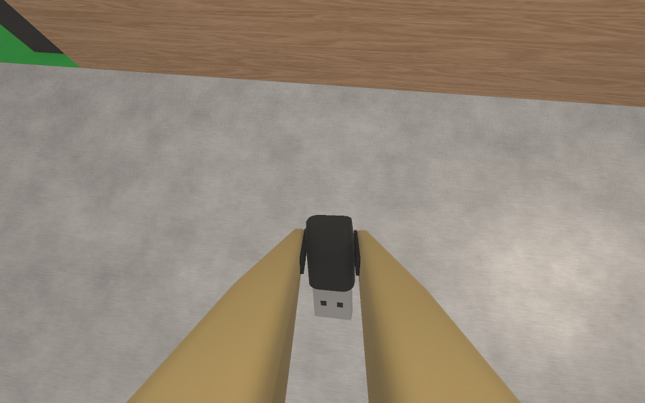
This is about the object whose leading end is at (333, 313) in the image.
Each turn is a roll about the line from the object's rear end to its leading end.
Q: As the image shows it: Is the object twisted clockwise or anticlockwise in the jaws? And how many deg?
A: 11 degrees clockwise

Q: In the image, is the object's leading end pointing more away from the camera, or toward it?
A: Away
